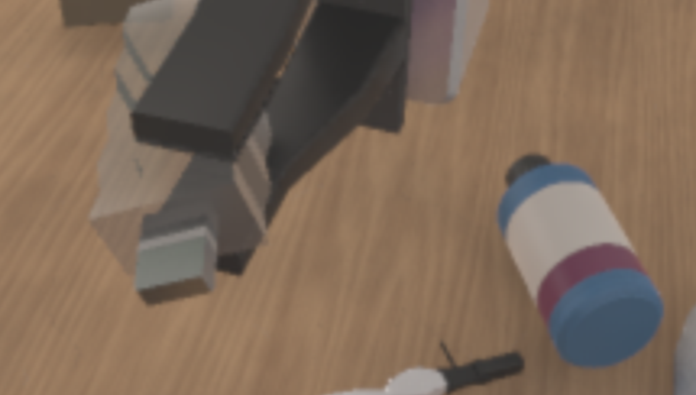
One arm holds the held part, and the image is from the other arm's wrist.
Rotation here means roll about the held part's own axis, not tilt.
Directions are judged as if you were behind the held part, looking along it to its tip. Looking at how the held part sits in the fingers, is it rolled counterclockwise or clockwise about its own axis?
clockwise

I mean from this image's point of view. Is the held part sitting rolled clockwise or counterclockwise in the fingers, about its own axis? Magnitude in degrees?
counterclockwise, 18°

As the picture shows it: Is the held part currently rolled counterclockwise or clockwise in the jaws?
counterclockwise
